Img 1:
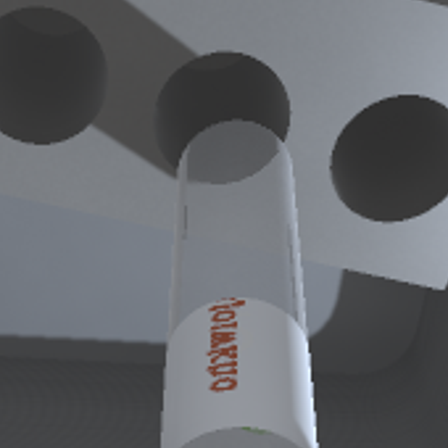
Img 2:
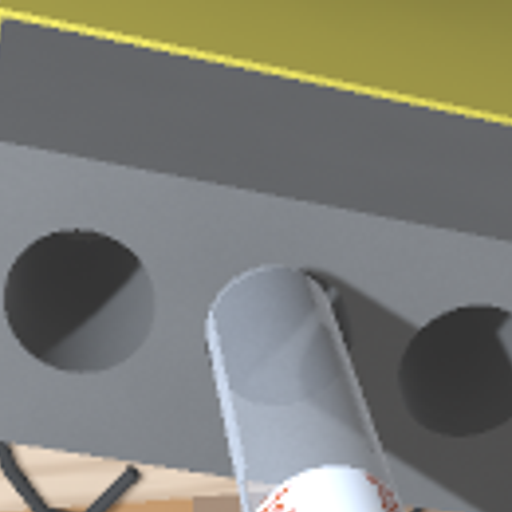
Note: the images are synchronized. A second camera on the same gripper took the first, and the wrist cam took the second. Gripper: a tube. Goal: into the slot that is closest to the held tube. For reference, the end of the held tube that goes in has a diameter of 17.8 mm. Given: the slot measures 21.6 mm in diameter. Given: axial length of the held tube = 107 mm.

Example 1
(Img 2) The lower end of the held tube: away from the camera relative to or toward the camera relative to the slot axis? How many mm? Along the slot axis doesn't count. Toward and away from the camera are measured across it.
6 mm toward
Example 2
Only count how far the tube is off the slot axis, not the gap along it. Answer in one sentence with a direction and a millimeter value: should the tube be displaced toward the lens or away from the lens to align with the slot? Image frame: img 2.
It should be displaced 6 mm away from the lens.
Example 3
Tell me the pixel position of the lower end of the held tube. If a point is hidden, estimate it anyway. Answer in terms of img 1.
(234, 172)
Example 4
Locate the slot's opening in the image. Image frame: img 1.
(221, 120)
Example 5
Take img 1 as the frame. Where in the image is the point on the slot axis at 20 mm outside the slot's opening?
(228, 177)
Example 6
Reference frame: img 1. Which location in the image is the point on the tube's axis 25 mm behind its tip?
(235, 251)
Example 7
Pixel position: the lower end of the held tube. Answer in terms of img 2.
(269, 324)
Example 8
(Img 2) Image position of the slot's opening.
(279, 339)
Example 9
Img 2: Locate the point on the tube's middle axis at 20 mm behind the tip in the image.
(288, 393)
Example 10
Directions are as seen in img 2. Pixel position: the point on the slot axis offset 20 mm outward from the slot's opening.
(291, 406)
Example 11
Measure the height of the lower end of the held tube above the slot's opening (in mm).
7
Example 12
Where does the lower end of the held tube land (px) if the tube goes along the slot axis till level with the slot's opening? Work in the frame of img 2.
(265, 303)
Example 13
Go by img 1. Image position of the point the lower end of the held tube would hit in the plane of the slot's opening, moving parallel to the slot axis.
(232, 154)
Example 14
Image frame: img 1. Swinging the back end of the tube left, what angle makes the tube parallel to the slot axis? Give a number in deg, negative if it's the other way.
-2.8
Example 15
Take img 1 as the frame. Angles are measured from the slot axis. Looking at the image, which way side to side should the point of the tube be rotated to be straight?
Left
